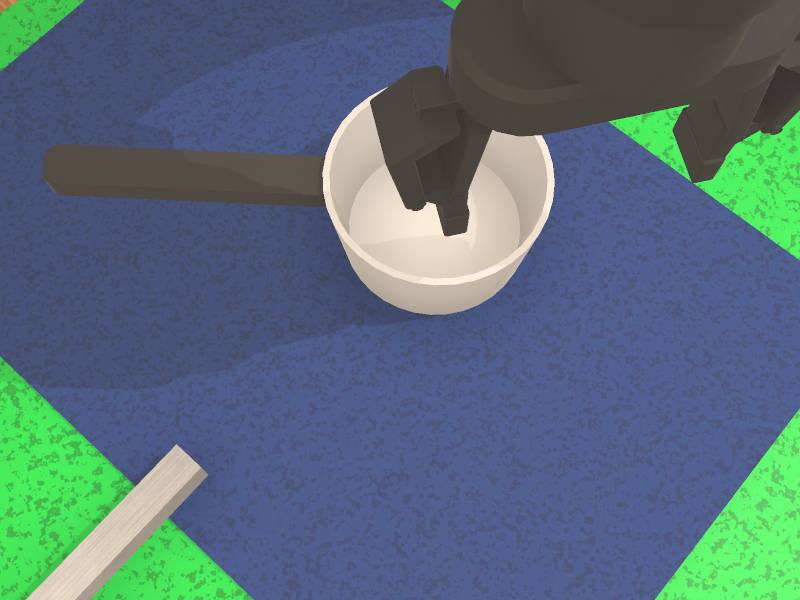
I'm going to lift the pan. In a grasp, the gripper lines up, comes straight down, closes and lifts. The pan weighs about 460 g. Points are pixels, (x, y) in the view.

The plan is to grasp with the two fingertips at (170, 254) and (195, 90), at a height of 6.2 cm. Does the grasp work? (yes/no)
no
